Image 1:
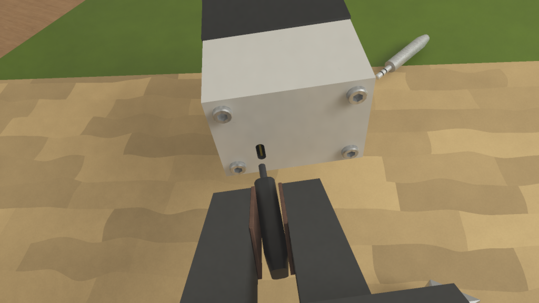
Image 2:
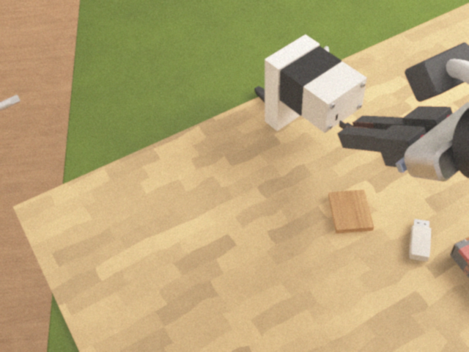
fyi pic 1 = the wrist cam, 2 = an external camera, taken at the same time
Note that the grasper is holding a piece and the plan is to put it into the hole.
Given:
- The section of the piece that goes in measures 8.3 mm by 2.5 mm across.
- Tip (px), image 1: (262, 170)
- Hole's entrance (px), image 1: (260, 151)
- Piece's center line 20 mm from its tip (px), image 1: (270, 217)
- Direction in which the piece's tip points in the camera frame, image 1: [-0.14, -0.74, 0.65]
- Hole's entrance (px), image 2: (336, 117)
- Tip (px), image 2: (339, 123)
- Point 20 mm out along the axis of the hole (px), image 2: (351, 128)
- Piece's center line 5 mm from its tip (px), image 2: (343, 125)
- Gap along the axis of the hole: 4.9 mm
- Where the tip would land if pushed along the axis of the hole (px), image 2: (336, 120)
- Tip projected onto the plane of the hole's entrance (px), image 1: (261, 159)
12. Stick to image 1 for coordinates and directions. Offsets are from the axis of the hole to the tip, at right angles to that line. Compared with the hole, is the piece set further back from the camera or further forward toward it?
Further back
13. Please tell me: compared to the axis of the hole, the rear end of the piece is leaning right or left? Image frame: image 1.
Right
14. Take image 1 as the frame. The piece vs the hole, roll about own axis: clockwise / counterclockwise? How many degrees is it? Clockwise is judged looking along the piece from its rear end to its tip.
0°
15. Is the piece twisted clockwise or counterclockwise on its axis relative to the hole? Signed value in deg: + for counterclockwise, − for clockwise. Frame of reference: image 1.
0
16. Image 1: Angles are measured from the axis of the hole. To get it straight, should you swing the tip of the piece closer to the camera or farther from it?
closer
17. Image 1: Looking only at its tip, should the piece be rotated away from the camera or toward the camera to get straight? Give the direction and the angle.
Toward the camera, 2°
